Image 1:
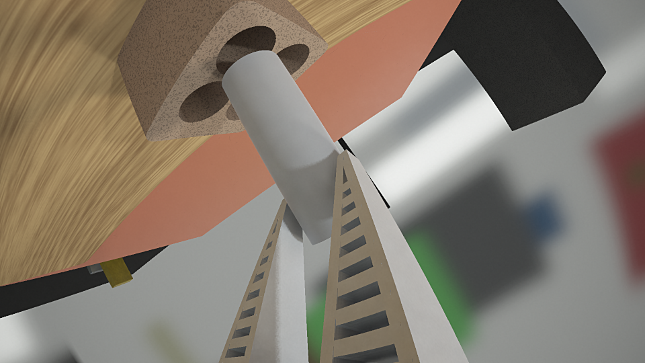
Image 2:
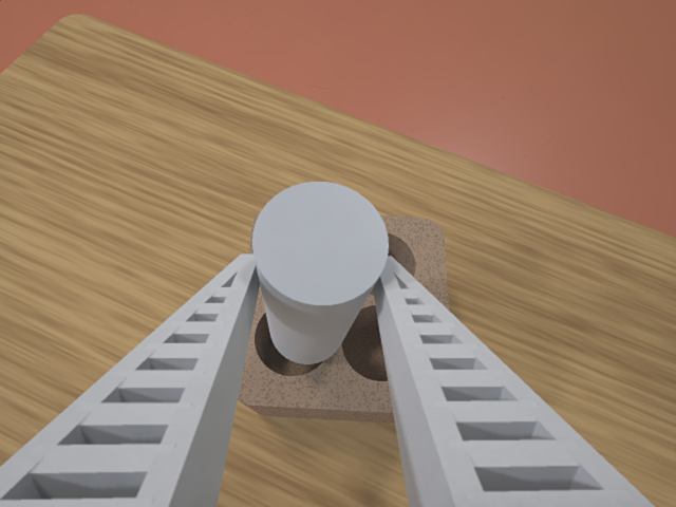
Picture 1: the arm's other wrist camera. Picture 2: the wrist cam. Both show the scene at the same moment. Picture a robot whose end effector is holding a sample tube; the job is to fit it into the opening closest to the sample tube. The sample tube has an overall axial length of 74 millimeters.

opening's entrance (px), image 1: (246, 52)
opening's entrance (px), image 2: (293, 336)
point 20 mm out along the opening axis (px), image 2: (290, 322)
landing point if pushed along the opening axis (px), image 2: (308, 331)
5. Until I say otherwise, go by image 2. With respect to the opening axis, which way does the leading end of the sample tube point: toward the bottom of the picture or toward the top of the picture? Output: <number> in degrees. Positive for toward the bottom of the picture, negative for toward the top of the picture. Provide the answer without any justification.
-2
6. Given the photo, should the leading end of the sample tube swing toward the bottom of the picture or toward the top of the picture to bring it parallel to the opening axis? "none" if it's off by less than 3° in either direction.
none
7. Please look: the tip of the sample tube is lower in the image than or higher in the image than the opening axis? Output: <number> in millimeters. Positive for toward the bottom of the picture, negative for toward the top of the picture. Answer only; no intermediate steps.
-2.2
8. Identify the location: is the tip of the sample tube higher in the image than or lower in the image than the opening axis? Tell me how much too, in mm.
2.2 mm higher
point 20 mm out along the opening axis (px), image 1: (270, 84)
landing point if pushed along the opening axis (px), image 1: (243, 61)
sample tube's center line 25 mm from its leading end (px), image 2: (310, 307)
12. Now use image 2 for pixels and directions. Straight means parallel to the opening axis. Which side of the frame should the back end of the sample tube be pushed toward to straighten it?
Left
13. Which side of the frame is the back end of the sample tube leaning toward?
Right
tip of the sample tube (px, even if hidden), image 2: (307, 326)
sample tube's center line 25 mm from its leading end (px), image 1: (277, 116)
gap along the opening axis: 6.3 mm
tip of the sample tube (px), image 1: (249, 71)
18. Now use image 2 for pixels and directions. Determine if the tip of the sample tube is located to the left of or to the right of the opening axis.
right
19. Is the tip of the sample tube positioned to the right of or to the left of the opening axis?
right
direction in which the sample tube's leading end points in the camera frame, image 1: [-0.51, -0.85, 0.08]
